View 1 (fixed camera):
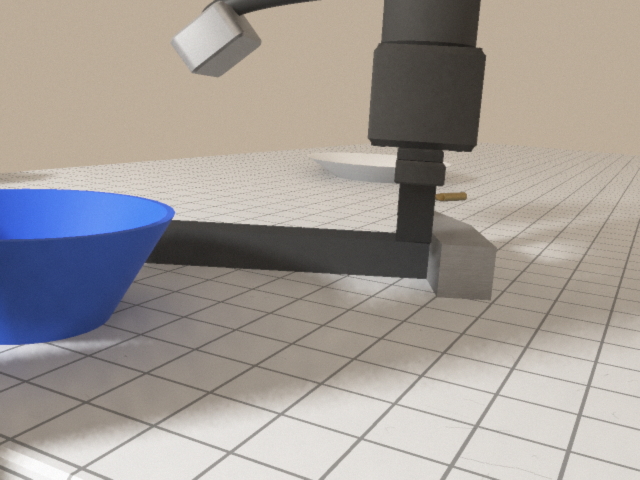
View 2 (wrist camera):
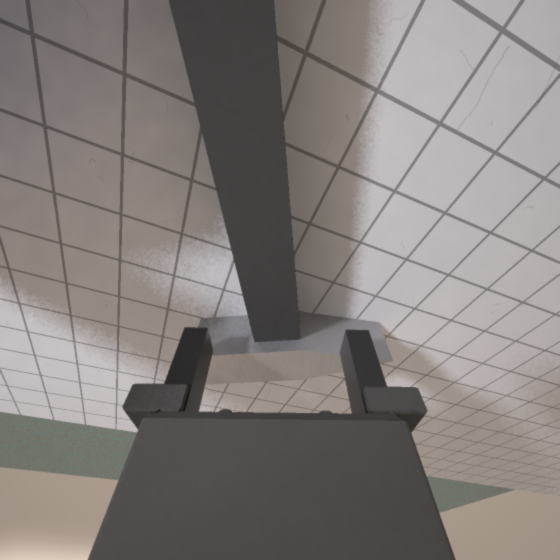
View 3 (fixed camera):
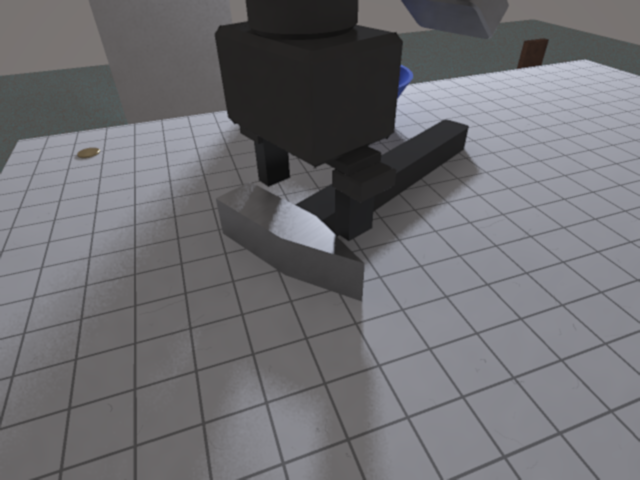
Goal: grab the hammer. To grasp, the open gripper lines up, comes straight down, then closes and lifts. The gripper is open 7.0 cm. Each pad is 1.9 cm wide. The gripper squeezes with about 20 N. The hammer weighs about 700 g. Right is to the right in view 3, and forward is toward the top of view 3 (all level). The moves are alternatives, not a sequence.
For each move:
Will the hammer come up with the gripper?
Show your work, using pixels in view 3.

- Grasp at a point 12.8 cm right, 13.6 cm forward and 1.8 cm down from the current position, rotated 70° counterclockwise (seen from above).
Open fingertips: (416, 144) and (480, 132)
Their height above the table: 1.1 cm
Way in: a finger hits the hammer at (412, 138).
Answer: No

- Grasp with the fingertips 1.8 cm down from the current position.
Open fingertips: (281, 204) and (346, 249)
Their height above the table: 1.1 cm
Way in: clear.
The fingers overlap it by 1.9 cm from their tips.
Width at the pads: 3.2 cm
Once gripped, the pads press on it head-on.
Weight: about 700 g
Center of mass: (294, 225), 1.1 cm horizontally from the middle of where it's gripped
The pads can hold that.
Answer: Yes

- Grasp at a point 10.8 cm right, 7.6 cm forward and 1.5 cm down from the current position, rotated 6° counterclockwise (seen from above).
Open fingertips: (408, 153) and (484, 180)
Their height above the table: 1.4 cm
Way in: a finger hits the hammer at (402, 147).
Answer: No
